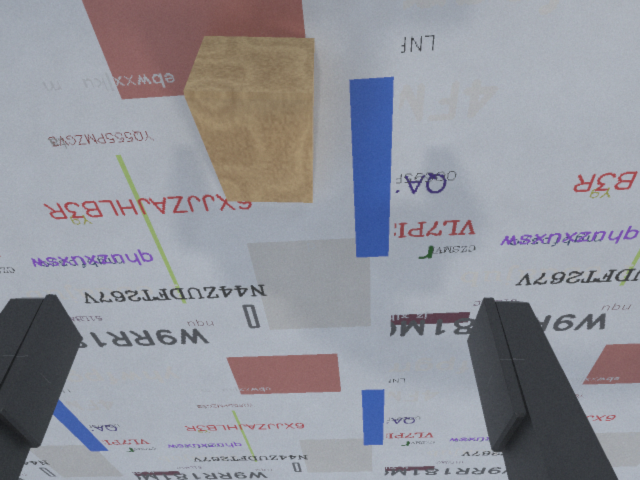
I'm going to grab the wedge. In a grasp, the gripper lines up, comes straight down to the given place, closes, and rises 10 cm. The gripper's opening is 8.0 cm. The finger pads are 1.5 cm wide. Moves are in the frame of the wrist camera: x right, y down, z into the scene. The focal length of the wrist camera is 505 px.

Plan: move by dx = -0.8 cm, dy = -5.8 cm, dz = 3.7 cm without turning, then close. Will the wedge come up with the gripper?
Yes.
